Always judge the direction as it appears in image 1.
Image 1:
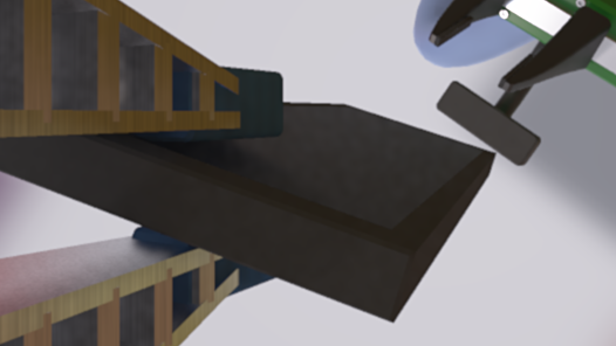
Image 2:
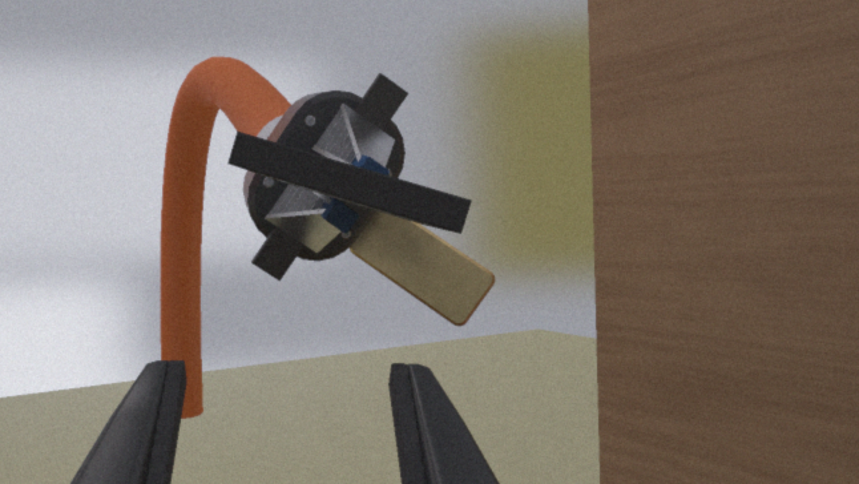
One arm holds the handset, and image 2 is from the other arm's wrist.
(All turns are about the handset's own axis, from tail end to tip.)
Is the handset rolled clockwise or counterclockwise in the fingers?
Clockwise
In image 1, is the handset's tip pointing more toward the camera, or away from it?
Away
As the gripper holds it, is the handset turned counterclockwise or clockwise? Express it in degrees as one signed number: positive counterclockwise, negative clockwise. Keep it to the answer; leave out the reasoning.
-17.5
